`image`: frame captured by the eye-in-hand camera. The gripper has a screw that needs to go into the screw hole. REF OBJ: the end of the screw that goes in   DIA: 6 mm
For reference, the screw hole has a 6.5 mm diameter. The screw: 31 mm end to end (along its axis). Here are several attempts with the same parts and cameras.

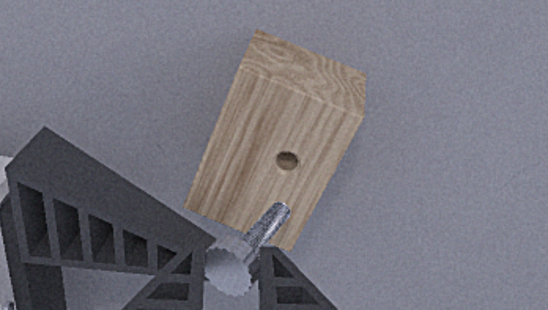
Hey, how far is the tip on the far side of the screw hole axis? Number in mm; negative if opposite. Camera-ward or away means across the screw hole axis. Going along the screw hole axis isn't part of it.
10.2

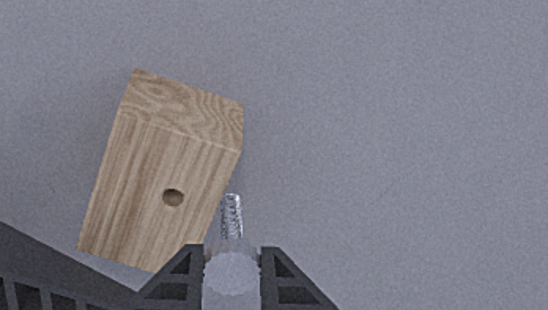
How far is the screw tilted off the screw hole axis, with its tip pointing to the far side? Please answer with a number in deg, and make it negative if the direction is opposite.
0
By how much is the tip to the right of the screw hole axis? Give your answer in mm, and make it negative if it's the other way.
17.1
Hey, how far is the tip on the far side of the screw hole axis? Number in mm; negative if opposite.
-3.7
